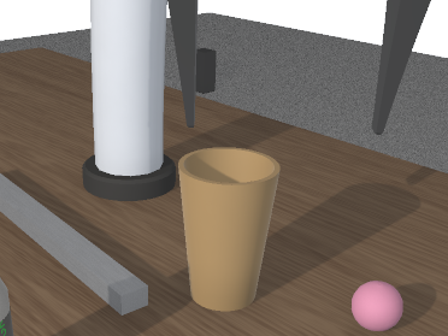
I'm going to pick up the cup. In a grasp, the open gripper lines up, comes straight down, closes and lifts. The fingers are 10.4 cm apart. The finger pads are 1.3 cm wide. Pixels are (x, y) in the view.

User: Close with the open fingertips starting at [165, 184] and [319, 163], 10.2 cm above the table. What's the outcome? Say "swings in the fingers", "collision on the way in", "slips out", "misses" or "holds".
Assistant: misses
